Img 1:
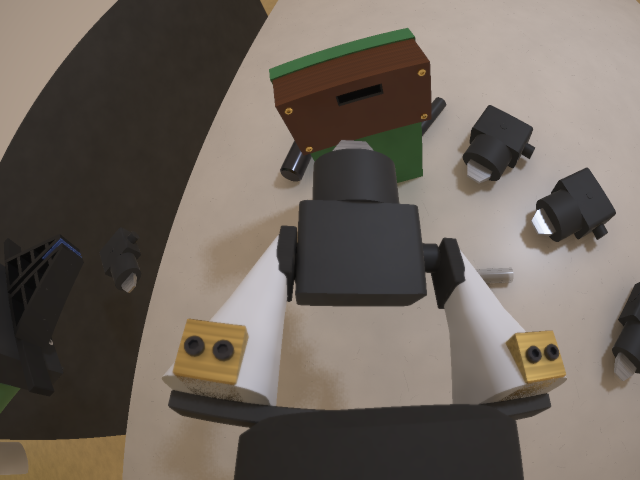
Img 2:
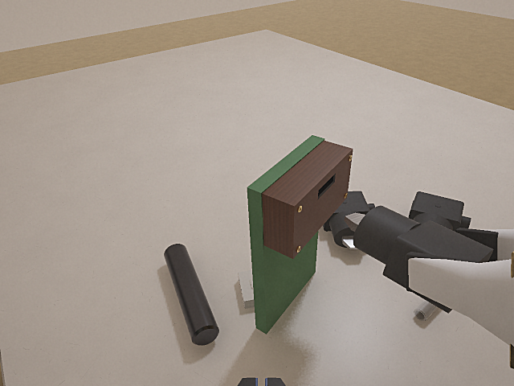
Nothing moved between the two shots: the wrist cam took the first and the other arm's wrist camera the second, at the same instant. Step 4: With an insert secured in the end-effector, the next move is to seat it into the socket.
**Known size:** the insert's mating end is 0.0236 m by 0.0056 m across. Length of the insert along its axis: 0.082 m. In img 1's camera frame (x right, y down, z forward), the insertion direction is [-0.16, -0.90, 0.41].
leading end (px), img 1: [353, 142]
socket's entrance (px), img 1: [359, 94]
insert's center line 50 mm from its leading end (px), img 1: [357, 230]
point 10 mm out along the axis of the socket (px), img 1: [364, 106]
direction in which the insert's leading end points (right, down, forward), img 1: [0.02, -0.93, 0.38]
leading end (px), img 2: [349, 216]
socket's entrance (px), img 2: [326, 186]
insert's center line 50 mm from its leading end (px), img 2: [418, 252]
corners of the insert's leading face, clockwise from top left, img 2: [345, 216], [355, 212], [353, 216], [343, 220]
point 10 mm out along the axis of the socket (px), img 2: [339, 190]
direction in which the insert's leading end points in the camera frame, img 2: [-0.69, -0.39, 0.60]
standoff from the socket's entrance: 23.9 mm
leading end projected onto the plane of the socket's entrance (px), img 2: [318, 204]
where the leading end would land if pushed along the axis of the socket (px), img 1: [344, 112]
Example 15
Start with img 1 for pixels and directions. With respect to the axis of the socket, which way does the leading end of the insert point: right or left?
right
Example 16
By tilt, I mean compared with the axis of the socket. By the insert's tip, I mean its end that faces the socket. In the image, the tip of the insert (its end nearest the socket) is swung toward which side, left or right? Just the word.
right
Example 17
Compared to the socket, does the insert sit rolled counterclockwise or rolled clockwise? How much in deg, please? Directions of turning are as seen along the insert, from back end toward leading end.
clockwise, 19°
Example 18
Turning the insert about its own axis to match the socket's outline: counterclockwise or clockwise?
counterclockwise
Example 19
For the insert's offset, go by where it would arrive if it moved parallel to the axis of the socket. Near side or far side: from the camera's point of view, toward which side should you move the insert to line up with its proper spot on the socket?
Near side
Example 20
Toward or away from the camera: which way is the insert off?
Away from the camera
